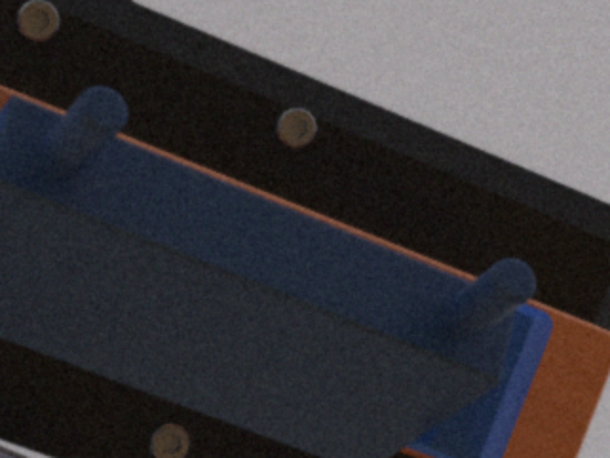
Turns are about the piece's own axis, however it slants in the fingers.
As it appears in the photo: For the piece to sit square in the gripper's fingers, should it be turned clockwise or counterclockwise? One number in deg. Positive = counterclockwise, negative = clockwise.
0
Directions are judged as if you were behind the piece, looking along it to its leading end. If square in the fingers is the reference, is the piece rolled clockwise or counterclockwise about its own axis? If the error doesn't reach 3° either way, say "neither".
neither
